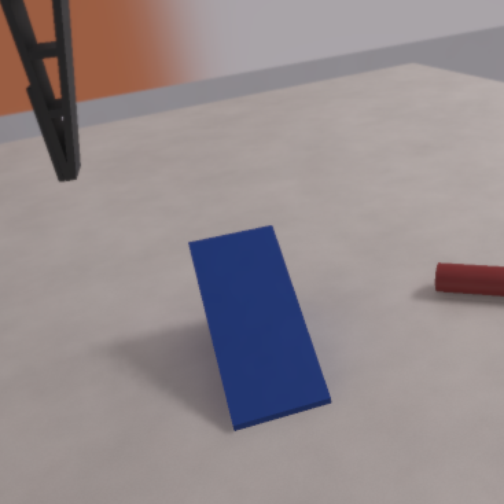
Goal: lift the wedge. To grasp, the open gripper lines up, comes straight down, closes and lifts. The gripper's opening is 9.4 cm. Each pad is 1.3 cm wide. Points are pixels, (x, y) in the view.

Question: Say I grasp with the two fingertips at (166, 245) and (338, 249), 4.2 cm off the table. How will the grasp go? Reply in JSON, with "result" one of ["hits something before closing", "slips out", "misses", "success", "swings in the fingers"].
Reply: {"result": "slips out"}
